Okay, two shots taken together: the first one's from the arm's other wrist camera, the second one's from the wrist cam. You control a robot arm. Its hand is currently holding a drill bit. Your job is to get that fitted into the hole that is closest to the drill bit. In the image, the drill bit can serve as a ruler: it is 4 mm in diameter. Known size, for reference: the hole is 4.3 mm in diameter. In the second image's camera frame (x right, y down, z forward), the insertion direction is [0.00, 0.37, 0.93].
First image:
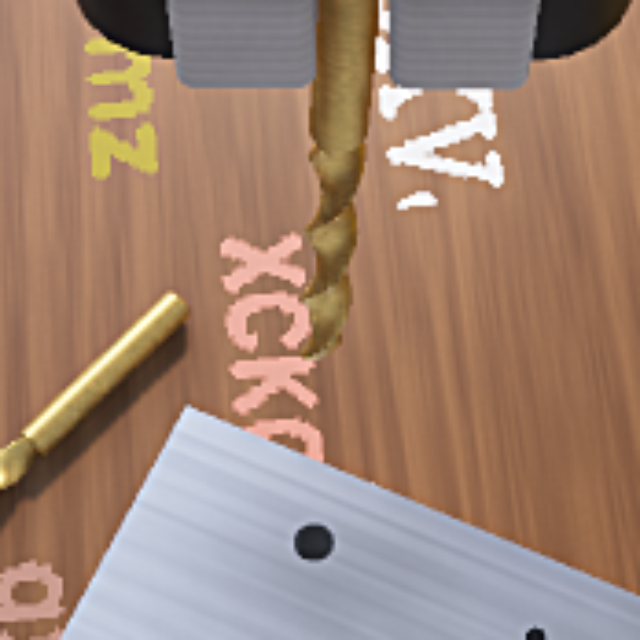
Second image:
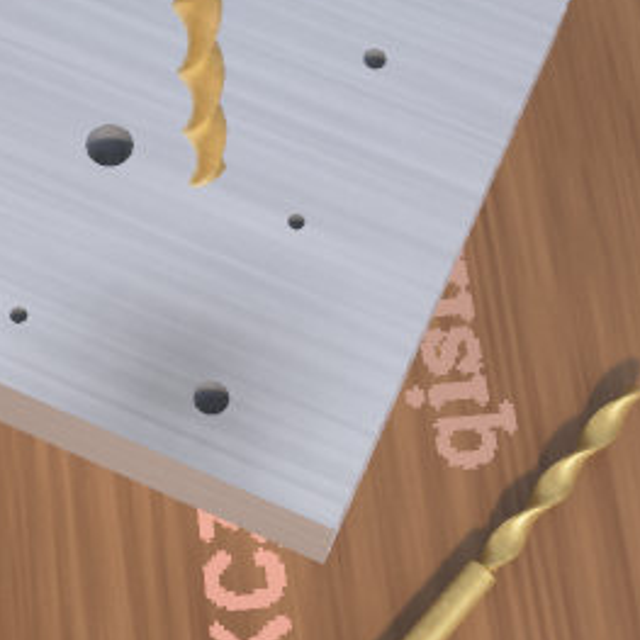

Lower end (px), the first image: (321, 347)
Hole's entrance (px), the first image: (313, 542)
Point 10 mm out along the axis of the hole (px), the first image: (312, 506)
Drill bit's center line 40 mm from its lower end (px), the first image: (344, 50)
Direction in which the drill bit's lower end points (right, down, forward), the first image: [-0.04, 0.38, 0.93]
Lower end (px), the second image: (207, 174)
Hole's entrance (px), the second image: (211, 398)
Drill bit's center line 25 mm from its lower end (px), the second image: (198, 27)
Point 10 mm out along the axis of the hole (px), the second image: (213, 367)
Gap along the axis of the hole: 51.0 mm
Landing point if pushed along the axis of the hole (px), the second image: (199, 373)
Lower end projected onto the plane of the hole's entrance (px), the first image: (326, 569)

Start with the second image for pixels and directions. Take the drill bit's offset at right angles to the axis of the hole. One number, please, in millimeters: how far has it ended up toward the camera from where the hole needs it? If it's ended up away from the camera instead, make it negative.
-3.1 mm

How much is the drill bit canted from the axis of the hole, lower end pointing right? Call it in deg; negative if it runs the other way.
2.6
